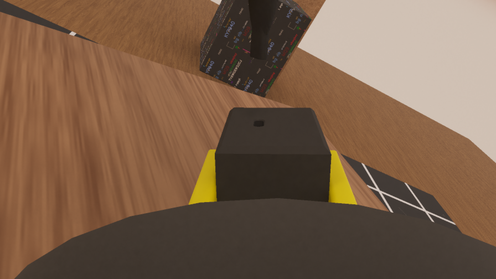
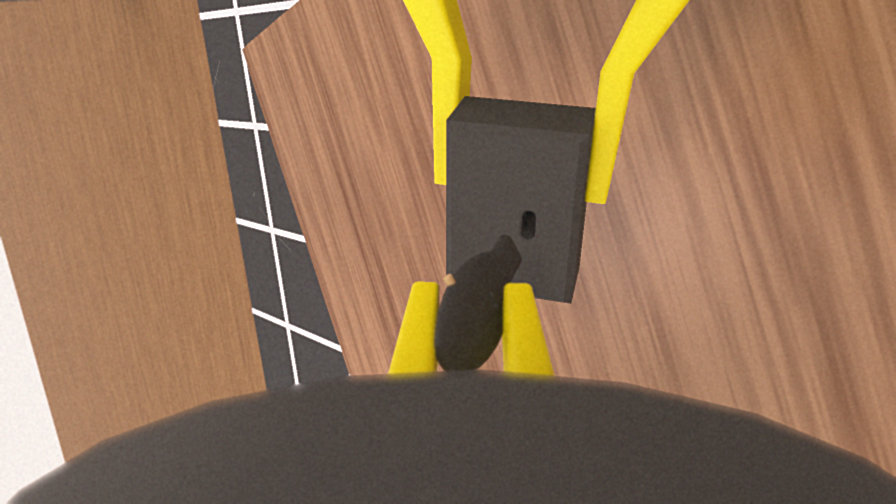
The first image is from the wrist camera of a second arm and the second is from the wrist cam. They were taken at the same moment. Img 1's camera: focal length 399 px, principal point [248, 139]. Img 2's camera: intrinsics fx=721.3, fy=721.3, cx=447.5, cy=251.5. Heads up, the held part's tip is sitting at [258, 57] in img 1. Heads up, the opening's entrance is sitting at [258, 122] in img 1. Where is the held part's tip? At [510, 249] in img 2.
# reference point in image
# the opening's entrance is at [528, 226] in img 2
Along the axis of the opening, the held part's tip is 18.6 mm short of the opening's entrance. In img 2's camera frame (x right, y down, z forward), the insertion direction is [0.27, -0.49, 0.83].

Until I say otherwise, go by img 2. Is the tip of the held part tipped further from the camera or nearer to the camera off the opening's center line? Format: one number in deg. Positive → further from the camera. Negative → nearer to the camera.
-1

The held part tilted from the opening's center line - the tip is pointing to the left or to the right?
Right

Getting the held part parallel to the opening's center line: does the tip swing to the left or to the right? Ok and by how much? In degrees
Left, 4°

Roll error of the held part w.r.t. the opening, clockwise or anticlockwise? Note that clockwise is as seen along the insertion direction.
Anticlockwise

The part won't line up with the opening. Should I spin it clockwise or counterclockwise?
Spin it 31° clockwise.

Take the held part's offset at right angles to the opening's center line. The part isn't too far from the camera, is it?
No, it isn't.

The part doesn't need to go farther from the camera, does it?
Yes, it does.

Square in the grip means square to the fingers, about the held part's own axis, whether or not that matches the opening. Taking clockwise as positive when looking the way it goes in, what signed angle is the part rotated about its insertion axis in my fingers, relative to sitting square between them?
-31°
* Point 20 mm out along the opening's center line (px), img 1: [258, 49]
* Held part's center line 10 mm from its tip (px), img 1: [261, 16]
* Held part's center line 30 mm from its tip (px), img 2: [451, 353]
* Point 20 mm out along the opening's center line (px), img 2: [508, 279]
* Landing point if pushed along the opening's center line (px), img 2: [529, 201]
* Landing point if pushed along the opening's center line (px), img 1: [258, 128]
